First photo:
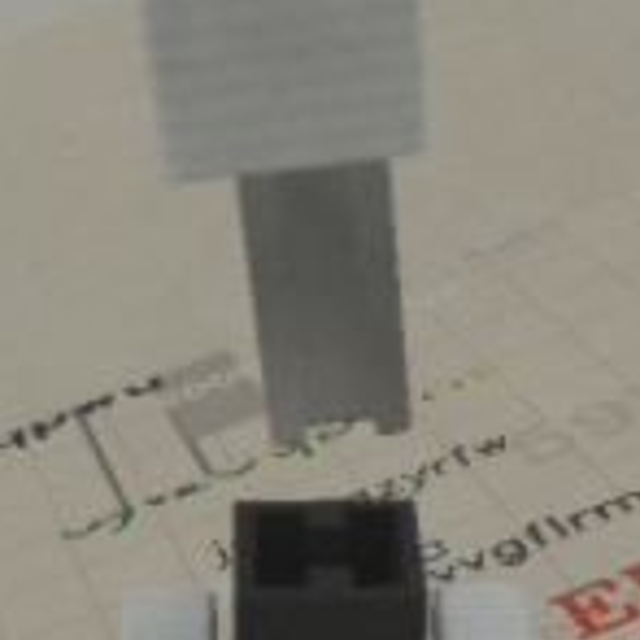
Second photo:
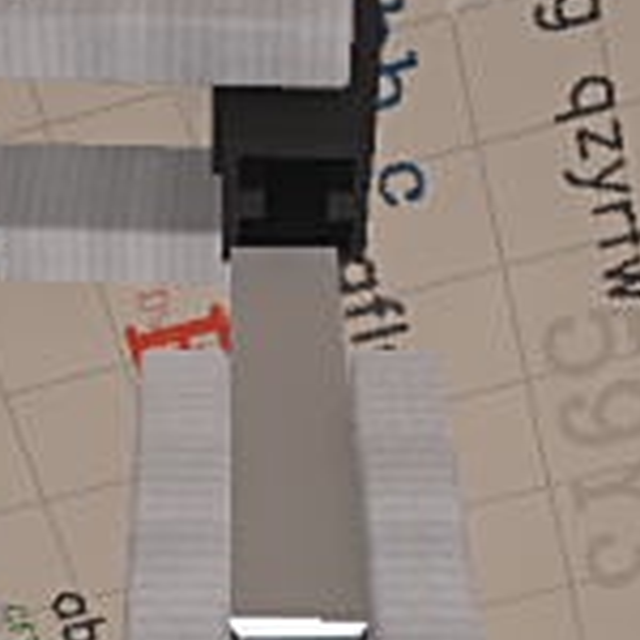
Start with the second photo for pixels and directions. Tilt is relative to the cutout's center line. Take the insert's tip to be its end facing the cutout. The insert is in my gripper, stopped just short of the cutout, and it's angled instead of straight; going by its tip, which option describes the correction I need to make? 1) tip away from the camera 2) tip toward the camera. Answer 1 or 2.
2
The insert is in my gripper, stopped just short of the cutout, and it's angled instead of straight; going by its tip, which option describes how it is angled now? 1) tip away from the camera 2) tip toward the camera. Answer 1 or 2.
1
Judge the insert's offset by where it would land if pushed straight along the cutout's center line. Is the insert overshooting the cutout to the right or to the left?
left
